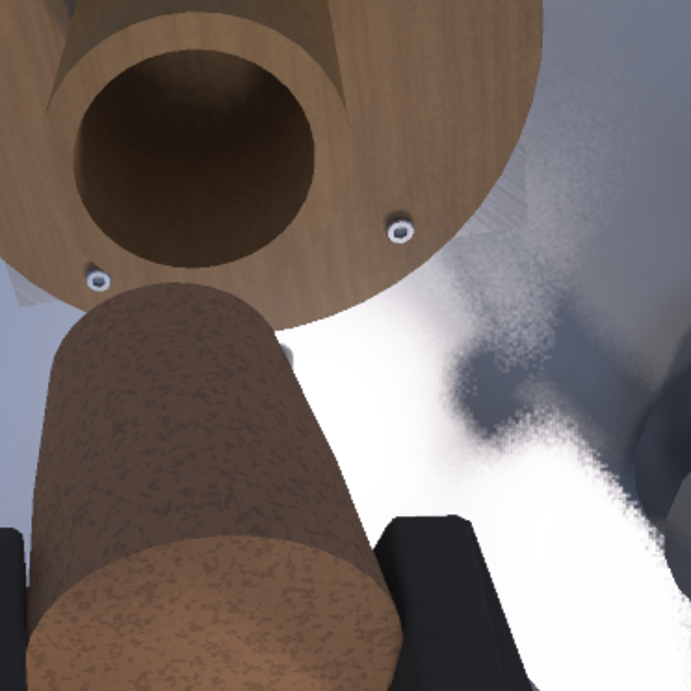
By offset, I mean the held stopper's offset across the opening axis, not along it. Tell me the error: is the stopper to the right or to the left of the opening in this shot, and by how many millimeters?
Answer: To the left, 1 millimeter
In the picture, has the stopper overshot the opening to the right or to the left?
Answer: It has overshot to the left.
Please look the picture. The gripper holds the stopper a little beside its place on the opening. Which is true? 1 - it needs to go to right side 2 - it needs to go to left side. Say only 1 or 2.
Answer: 1
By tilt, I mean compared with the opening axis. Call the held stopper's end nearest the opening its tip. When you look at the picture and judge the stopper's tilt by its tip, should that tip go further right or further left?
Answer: The tip should go further right.
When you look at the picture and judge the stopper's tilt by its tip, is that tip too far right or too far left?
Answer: The tip is too far left.
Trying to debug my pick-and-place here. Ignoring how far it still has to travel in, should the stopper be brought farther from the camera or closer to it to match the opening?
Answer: Closer
